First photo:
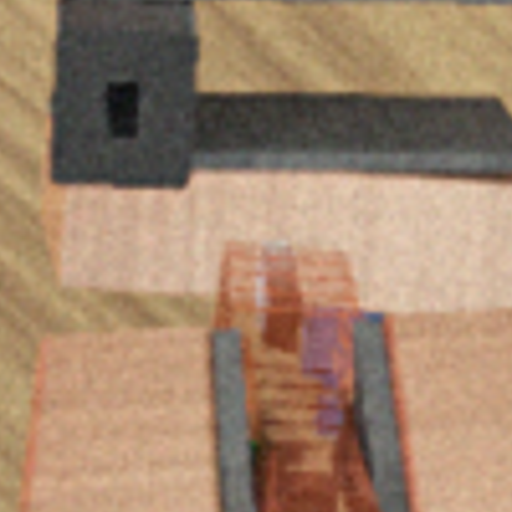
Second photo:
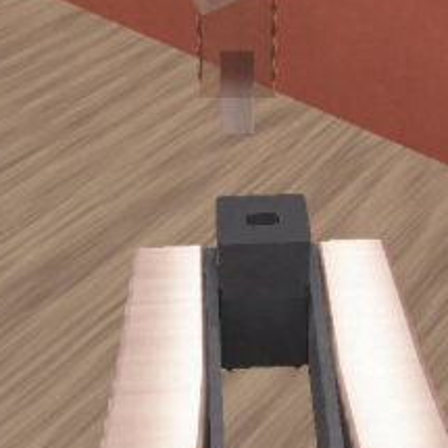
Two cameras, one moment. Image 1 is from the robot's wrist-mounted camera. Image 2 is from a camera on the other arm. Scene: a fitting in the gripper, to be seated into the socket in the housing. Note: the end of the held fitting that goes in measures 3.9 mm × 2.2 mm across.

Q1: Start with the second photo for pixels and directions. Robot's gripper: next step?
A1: Twist the fitting 2° counterclockwise, as seen from its rear end. Move the fitting 3.0 mm right and 10.4 mm away from the camera. Then slide it straight in.
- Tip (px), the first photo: (273, 267)
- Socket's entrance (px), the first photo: (123, 110)
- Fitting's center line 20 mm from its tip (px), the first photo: (292, 391)
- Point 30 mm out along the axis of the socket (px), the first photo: (125, 263)
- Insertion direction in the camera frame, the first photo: [-0.08, -0.27, 0.96]
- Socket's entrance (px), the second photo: (262, 218)
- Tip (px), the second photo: (237, 128)
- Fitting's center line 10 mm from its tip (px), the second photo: (236, 53)
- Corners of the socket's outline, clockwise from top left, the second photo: (245, 212), (278, 211), (279, 223), (246, 225)
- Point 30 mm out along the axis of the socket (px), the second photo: (262, 18)
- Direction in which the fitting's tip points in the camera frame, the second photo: [0.00, 0.85, 0.52]
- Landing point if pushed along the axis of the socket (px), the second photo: (239, 268)
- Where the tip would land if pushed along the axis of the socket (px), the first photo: (257, 161)
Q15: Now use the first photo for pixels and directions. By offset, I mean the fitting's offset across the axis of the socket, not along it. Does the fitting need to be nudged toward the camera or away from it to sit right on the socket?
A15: Toward it
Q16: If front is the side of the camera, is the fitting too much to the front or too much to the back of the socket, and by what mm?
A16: Too much to the back, 5.0 mm.
